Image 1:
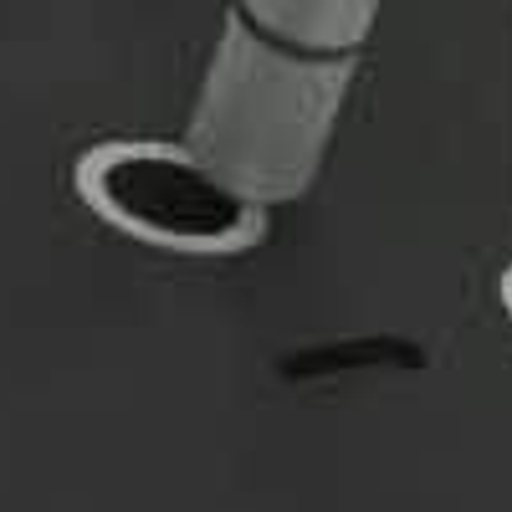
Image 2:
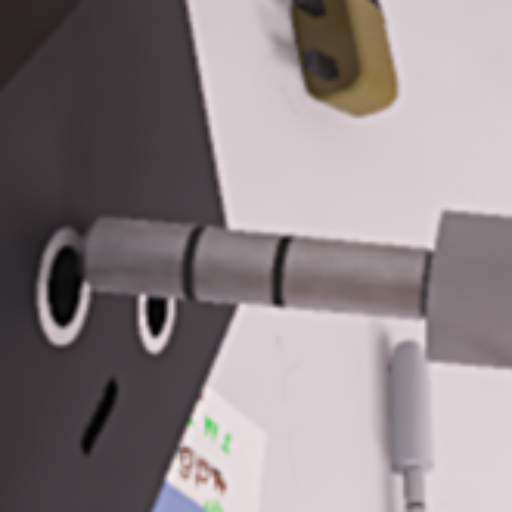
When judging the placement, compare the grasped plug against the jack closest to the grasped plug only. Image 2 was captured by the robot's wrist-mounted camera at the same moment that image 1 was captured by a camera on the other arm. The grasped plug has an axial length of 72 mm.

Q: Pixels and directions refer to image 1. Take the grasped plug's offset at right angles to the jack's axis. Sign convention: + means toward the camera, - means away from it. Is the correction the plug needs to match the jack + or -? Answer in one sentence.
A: The correction is +.
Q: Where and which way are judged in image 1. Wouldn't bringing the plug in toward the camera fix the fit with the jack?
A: Yes
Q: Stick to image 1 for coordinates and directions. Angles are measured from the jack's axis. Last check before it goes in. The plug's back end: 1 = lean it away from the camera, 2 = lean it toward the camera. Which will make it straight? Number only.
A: 1
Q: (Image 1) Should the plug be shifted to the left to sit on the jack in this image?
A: Yes
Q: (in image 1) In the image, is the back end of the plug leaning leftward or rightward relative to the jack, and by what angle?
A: Rightward, 3°
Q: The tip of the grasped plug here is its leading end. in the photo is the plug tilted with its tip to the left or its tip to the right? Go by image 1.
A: left
